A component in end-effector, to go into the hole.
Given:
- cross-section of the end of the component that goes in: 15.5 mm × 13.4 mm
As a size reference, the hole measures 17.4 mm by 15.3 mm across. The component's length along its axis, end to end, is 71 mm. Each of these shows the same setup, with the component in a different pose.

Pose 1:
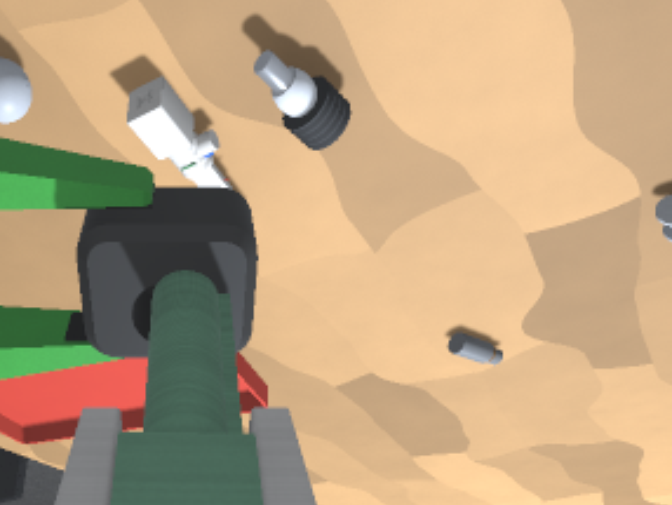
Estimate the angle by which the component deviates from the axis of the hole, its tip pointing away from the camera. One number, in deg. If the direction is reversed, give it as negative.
0.0
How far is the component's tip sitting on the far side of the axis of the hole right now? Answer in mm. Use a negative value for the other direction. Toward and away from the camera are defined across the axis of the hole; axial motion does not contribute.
-4
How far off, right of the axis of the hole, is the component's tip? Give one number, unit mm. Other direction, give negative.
3
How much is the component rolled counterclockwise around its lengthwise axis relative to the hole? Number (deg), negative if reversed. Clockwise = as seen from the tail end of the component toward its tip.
-1.3
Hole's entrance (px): (168, 315)
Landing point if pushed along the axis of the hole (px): (185, 299)
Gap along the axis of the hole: 0 mm

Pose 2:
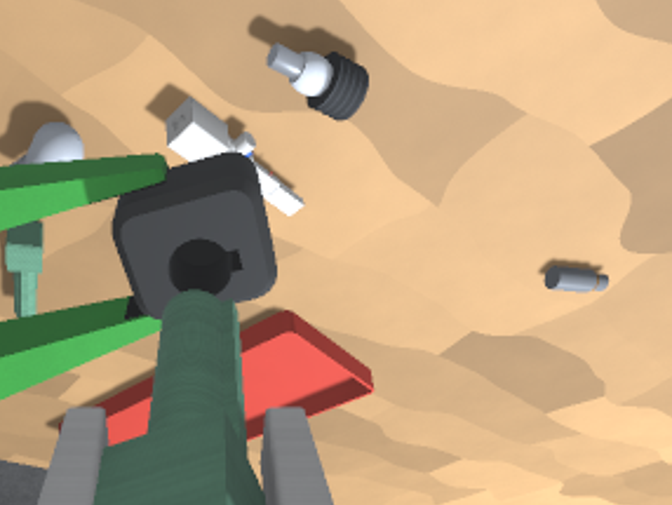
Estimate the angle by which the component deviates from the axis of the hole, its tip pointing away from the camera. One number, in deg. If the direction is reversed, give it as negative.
2.7
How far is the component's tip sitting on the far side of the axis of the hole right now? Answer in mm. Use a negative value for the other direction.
-2
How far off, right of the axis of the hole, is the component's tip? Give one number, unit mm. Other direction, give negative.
-1
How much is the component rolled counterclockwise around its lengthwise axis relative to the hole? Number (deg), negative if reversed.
7.2
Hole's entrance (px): (200, 269)
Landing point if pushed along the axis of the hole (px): (196, 263)
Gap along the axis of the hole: 27 mm
